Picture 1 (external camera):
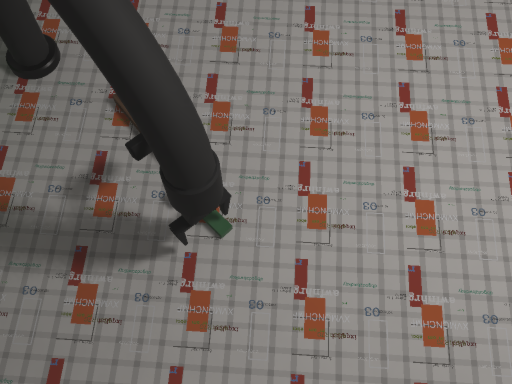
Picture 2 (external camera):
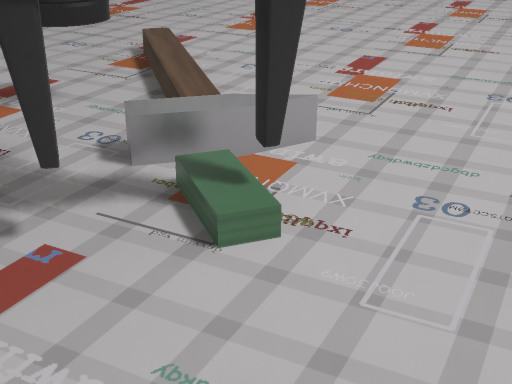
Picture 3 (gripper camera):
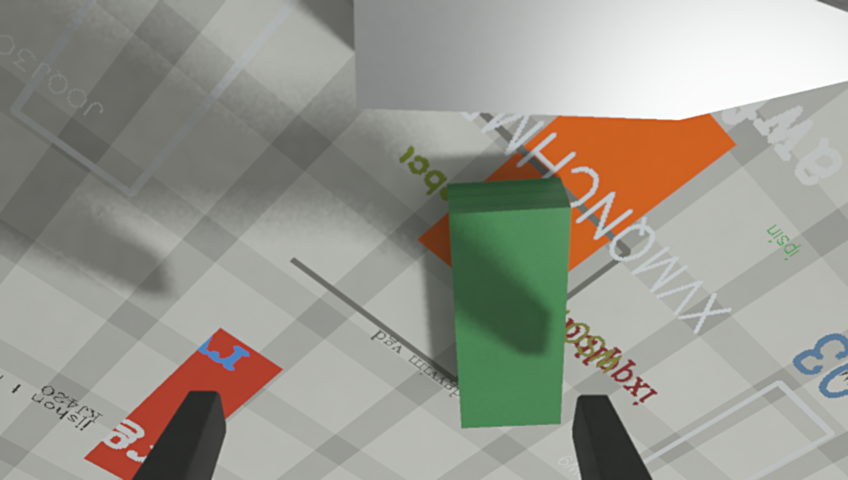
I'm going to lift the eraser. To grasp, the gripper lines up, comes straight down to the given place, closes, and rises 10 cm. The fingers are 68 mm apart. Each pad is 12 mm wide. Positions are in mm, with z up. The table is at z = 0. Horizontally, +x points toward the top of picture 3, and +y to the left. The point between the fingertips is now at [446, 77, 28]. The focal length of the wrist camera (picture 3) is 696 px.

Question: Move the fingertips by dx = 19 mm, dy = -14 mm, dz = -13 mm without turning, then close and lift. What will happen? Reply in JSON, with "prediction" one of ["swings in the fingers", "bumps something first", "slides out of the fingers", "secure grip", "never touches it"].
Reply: {"prediction": "never touches it"}

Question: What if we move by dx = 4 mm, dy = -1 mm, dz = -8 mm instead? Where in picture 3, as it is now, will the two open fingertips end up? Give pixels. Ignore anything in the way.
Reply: [237, 367] and [577, 370]

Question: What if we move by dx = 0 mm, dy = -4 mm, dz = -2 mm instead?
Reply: [247, 403] and [594, 406]

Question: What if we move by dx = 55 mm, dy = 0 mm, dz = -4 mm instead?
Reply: [175, 140] and [610, 144]

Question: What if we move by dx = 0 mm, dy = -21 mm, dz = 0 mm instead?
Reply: [332, 410] and [683, 414]
